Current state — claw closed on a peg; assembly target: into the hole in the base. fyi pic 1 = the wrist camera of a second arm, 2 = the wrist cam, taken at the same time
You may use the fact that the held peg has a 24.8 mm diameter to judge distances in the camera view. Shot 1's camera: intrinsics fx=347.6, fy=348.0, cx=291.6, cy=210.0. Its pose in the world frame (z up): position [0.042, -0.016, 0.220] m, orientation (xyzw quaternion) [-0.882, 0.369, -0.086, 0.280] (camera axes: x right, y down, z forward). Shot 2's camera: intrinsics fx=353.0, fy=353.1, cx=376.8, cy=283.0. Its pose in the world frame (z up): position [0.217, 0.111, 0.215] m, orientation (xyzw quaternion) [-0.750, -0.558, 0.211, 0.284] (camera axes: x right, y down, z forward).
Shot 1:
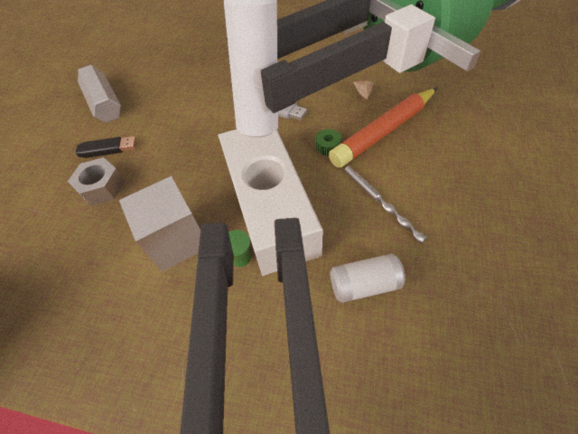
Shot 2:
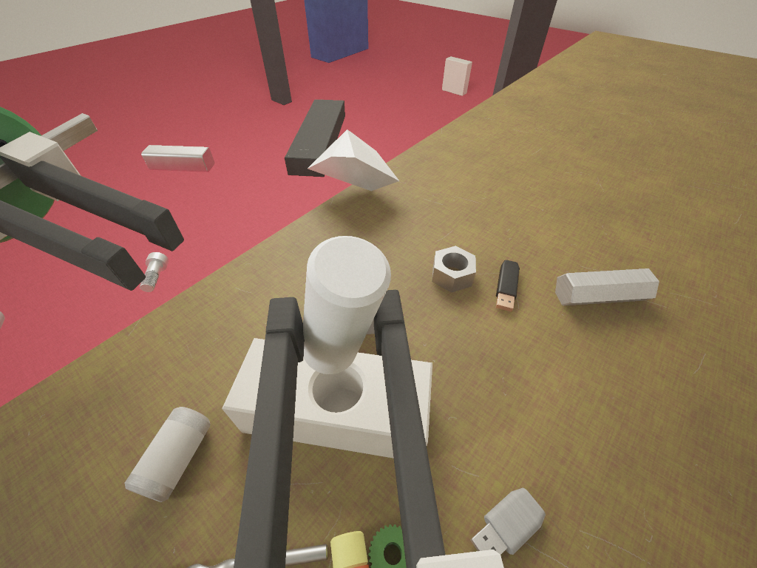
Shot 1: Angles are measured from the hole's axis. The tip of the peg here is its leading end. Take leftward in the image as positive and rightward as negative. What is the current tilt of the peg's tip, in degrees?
7°

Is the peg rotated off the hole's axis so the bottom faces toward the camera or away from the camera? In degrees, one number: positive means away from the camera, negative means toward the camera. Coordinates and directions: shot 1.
-15

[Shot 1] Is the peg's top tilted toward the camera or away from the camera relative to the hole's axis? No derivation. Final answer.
Away
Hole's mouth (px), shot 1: [264, 172]
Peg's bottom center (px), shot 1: [257, 128]
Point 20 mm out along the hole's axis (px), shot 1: [260, 152]
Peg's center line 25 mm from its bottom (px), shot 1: [255, 87]
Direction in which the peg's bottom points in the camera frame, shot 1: [-0.01, 0.76, 0.65]
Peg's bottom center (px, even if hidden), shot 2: [329, 348]
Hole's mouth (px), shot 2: [337, 385]
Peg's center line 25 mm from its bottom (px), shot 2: [335, 326]
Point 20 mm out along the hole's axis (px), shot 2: [334, 367]
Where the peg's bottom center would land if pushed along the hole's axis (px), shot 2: [336, 387]
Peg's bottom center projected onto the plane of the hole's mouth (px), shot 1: [265, 172]

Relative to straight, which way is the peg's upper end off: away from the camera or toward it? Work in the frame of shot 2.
Its upper end is off toward the camera.

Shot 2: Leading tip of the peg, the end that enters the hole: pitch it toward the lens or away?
Toward the lens
